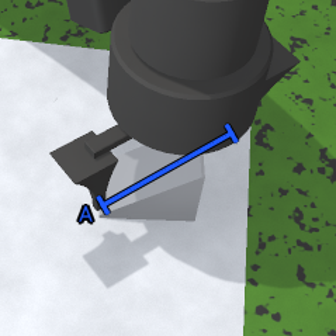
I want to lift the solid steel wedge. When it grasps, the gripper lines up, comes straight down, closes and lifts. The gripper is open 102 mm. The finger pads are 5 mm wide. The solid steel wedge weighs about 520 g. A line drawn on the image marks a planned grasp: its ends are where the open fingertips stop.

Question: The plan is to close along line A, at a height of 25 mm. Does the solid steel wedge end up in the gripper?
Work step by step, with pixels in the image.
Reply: Open fingertips: (103, 205) and (231, 133)
Way in: clear.
The fingers overlap it by 22 mm from their tips.
They meet a corner or a slope.
That's too steep for friction to hold.
Answer: No.
